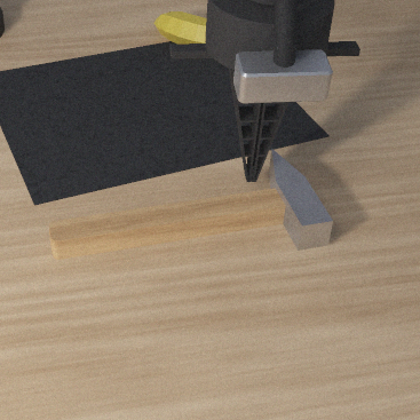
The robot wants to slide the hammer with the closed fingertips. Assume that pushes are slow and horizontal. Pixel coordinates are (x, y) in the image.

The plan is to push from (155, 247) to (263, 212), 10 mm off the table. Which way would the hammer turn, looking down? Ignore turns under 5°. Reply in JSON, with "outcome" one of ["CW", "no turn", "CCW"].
{"outcome": "CW"}
